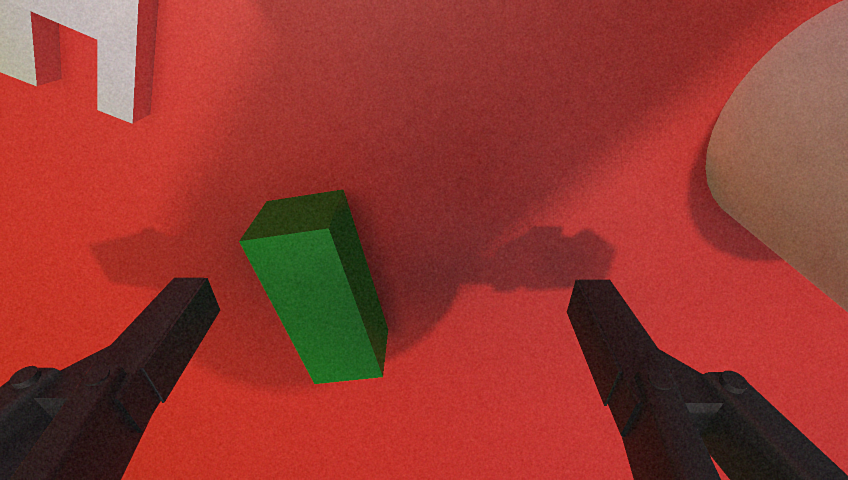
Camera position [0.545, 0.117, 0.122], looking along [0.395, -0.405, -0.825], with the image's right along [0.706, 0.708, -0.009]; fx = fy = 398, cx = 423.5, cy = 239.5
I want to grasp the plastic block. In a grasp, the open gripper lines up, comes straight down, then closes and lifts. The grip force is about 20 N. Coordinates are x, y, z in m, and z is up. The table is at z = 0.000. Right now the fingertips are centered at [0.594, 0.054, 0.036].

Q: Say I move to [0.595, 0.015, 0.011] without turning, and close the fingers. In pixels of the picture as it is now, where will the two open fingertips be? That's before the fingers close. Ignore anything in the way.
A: [194, 305] and [465, 306]

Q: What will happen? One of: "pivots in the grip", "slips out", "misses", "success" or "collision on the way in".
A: success

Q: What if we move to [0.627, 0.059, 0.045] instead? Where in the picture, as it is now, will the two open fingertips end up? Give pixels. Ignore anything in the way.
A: [309, 366] and [657, 368]

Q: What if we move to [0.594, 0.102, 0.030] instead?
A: [318, 179] and [727, 180]
